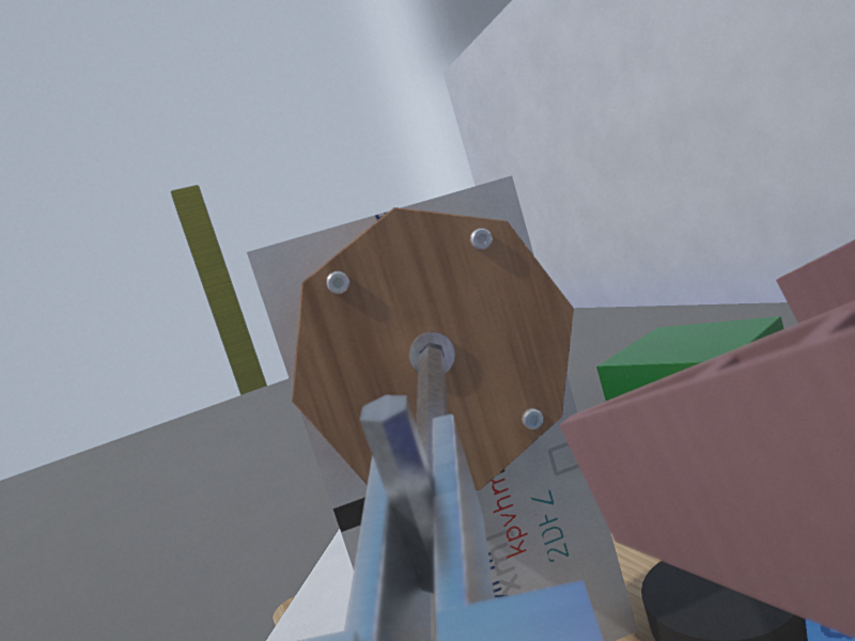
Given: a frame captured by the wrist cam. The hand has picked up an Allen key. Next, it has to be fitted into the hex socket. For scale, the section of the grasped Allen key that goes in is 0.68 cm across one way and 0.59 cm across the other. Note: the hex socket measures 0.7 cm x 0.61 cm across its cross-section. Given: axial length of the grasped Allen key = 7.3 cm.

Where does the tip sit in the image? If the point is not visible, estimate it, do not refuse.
[431, 357]

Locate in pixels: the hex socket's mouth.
[432, 355]

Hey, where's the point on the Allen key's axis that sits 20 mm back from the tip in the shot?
[432, 393]

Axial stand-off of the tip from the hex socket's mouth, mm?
Can't tell exactly when looking along the axis: probably 0 to 12 mm. A side view would settle it.

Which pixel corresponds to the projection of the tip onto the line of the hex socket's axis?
[435, 356]

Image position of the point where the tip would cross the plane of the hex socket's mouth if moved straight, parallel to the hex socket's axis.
[428, 355]

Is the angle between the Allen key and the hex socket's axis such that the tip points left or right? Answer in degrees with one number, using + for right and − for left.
10

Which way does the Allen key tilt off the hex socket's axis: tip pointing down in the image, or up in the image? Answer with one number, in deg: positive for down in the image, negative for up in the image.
-16

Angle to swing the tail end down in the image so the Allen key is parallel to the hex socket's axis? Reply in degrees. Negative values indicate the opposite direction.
-16

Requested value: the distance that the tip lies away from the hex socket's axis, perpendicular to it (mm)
1.0
